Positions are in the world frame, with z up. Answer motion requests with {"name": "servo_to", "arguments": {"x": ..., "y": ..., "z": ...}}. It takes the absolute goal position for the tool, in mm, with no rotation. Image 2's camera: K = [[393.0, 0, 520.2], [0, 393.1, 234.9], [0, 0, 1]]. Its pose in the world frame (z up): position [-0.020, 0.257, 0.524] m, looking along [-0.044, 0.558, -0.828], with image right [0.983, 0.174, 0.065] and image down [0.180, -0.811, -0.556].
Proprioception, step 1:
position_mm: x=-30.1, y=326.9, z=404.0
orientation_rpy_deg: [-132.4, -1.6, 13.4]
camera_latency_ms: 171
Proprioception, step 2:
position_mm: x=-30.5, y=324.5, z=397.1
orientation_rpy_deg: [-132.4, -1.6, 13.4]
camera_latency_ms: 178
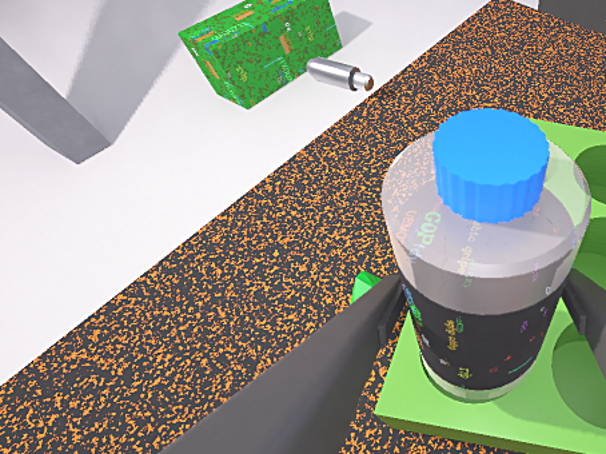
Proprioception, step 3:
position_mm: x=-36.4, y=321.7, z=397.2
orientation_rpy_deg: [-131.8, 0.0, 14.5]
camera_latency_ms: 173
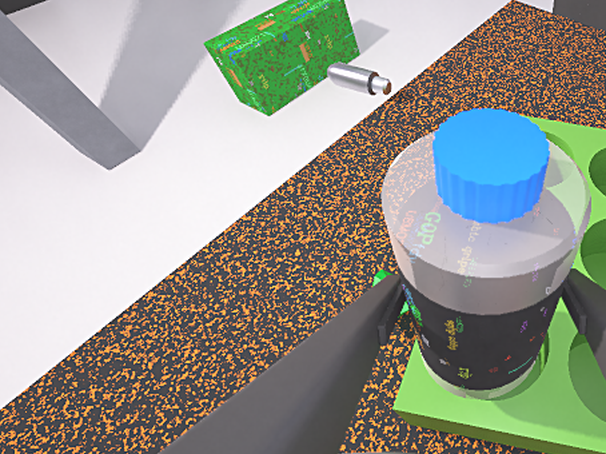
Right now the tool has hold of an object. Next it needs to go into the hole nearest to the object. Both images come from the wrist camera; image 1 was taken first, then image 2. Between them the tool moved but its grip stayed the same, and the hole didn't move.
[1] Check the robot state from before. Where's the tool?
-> x=-36.4, y=321.7, z=397.2
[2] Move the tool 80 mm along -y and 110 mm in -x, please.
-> {"name": "servo_to", "arguments": {"x": -146.4, "y": 241.7, "z": 397.2}}
